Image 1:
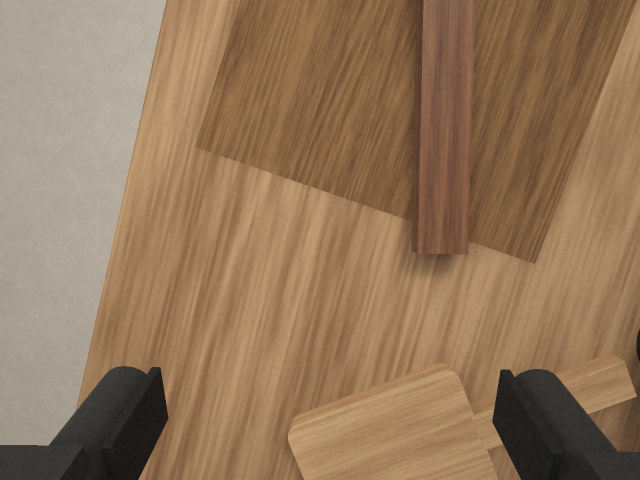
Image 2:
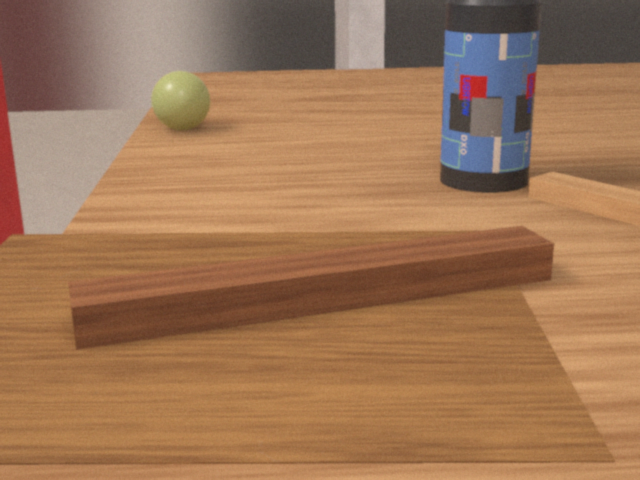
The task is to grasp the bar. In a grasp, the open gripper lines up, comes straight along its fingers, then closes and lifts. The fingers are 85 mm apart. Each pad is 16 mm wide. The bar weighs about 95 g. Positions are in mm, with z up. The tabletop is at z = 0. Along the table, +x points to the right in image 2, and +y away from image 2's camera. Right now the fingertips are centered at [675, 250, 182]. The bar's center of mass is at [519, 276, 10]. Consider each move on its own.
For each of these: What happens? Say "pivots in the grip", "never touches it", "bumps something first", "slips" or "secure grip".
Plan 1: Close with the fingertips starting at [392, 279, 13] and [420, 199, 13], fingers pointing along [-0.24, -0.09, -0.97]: secure grip
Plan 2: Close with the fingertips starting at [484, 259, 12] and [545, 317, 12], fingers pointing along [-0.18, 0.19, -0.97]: bumps something first
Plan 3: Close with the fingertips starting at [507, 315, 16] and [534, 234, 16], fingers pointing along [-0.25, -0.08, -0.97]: secure grip
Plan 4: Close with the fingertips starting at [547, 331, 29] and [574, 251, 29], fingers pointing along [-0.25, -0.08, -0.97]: never touches it
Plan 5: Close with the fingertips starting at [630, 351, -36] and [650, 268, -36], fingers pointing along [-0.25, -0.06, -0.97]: bumps something first
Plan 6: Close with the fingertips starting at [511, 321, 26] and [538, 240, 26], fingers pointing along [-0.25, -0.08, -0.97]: never touches it
